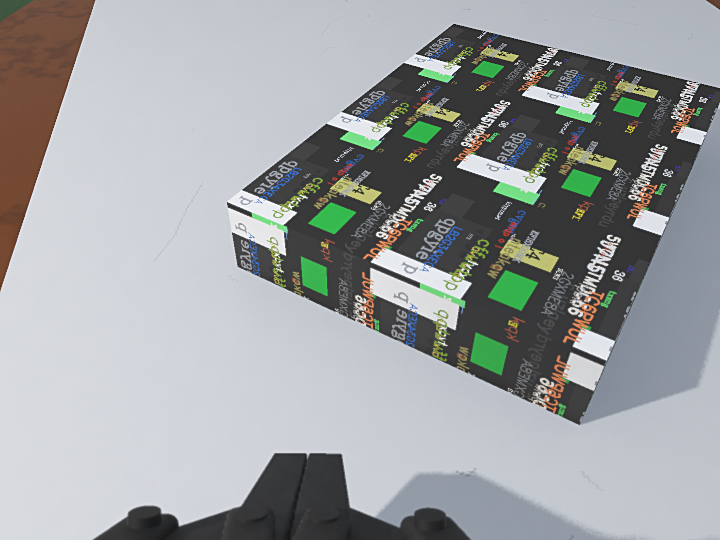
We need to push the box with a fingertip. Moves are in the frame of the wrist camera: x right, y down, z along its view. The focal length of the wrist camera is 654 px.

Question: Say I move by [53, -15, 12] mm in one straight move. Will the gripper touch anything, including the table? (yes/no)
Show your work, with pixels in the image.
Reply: Path of the gripper's tip: [307, 507] to [558, 418]
Height above the table: 18 mm to 21 mm
Nothing is in the way.
Answer: no

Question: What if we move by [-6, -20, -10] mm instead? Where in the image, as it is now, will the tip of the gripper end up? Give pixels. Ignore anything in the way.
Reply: [272, 420]

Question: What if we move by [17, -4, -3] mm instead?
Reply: [393, 494]
